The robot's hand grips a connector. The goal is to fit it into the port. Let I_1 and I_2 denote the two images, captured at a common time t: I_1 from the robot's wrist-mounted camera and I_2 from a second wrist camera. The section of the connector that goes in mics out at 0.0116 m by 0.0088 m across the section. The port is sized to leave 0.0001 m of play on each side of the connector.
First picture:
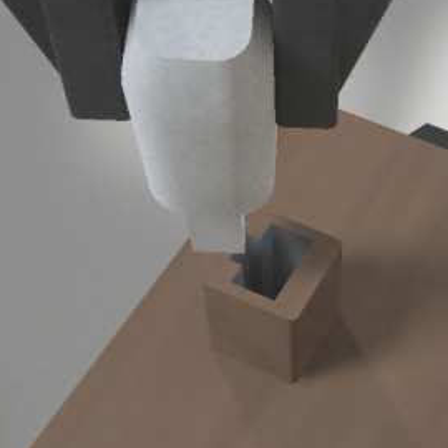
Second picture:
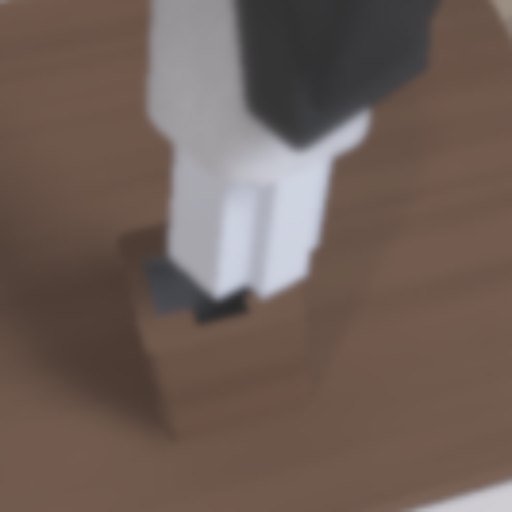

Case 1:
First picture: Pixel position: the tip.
(221, 213)

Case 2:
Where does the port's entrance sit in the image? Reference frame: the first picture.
(272, 260)

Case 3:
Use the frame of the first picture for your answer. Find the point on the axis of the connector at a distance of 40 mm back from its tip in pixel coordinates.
(197, 20)

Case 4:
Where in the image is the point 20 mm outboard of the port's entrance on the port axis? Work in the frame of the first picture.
(269, 164)

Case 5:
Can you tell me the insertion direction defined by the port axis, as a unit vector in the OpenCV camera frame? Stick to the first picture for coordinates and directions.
[-0.07, 0.58, 0.81]

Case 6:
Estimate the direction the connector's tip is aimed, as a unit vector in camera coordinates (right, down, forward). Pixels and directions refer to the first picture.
[-0.10, 0.38, 0.92]

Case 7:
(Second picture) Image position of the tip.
(243, 252)

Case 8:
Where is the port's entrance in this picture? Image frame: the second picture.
(210, 273)

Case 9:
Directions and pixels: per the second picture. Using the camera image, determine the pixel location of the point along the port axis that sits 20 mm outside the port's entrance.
(187, 136)

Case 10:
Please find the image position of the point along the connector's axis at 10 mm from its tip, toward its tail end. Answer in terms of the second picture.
(253, 167)

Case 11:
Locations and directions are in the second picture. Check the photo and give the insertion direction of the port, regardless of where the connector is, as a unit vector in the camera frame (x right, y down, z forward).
[-0.07, 0.57, 0.82]

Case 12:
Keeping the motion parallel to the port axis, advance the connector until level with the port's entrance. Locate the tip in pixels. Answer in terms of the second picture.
(251, 315)

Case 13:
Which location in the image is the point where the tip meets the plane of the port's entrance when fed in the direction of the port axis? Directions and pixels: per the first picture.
(226, 258)

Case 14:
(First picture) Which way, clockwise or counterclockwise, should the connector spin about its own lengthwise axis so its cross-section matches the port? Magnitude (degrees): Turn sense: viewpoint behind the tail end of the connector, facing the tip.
Clockwise, 25.5°

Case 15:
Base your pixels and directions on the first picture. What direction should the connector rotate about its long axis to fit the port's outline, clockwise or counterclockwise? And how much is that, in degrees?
Clockwise, 25.5°

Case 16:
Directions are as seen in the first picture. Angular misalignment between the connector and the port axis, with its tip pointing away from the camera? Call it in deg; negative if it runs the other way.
13.2

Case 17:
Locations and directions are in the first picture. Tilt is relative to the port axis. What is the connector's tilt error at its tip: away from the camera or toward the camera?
The tip is off by 13.2° away from the camera.

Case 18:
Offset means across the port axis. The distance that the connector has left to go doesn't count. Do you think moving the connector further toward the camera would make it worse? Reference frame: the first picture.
No

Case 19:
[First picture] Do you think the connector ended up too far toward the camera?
No
